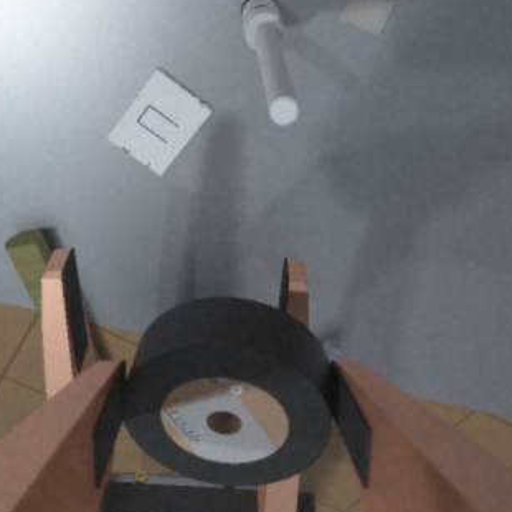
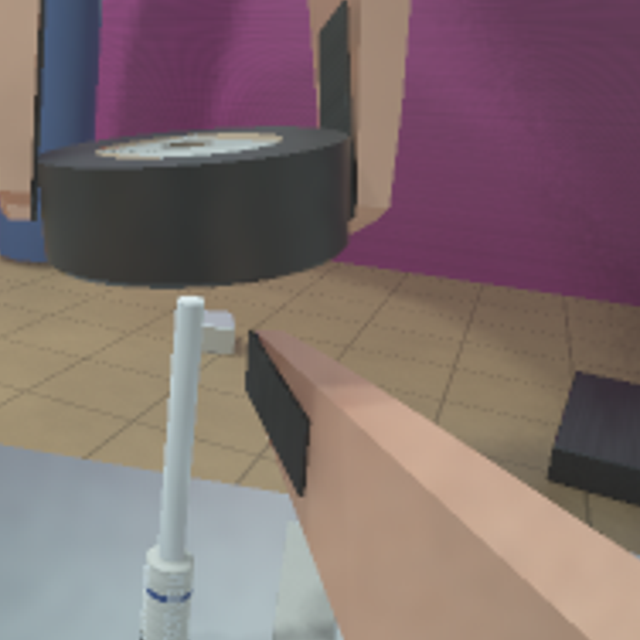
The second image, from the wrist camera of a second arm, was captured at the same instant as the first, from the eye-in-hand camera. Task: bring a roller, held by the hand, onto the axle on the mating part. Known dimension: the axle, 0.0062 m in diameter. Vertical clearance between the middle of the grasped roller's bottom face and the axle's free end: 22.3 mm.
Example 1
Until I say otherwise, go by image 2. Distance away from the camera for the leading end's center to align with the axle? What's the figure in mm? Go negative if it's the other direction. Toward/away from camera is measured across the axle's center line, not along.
+53.8
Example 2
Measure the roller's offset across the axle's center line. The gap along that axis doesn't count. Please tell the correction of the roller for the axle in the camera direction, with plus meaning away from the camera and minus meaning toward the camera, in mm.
+53.8 mm
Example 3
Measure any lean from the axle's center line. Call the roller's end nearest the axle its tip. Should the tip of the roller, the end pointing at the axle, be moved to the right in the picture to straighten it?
No
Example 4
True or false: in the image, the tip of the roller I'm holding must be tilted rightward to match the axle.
False
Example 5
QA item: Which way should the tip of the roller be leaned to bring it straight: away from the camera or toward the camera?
The tip should be leaned 3° toward the camera.
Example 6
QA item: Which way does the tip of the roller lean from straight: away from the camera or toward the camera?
The tip leans 3° away from the camera.
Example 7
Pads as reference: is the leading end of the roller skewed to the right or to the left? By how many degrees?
Right, 8°
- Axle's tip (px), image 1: (284, 112)
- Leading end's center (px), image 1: (232, 370)
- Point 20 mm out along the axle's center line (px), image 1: (295, 152)
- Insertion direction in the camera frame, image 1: [0.00, -0.60, 0.80]
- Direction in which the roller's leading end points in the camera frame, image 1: [0.14, -0.62, 0.78]
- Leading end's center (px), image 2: (193, 247)
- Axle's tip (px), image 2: (191, 298)
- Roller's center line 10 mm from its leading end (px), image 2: (189, 182)
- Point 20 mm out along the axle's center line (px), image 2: (198, 210)
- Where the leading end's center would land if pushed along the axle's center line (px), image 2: (182, 385)
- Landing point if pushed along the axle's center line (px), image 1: (230, 310)
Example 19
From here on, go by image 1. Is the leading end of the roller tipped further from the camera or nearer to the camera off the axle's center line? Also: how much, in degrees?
0°
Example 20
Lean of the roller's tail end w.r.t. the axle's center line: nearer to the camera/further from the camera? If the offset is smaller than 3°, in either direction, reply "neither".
neither
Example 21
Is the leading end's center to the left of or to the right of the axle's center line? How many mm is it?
Left, 17.2 mm
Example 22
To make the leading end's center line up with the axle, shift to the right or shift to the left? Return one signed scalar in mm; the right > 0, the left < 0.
+17.2
